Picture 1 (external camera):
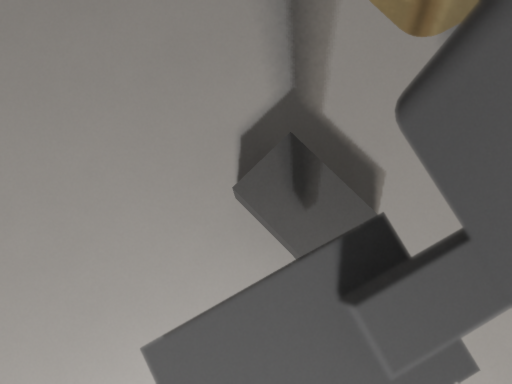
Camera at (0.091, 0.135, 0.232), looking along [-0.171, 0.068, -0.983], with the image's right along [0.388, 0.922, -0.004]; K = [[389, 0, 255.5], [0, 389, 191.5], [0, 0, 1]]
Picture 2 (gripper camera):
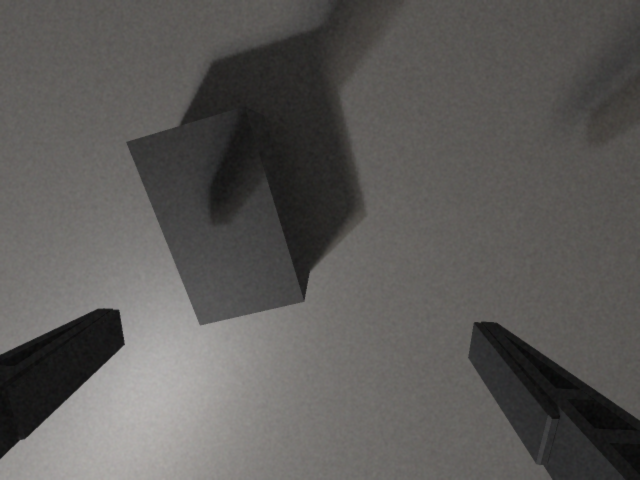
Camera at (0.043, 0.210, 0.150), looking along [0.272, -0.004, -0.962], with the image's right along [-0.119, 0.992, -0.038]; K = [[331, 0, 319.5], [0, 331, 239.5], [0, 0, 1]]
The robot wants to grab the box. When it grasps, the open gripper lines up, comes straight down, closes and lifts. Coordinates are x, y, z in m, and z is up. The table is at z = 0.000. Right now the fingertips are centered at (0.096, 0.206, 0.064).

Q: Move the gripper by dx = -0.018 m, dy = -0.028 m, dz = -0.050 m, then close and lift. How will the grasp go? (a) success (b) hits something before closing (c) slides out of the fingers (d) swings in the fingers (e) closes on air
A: a

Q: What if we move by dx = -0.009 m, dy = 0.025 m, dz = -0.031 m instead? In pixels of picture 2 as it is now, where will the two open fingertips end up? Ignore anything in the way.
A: (236, 271) and (509, 280)

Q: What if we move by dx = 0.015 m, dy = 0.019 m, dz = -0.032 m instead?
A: (218, 325) and (475, 334)
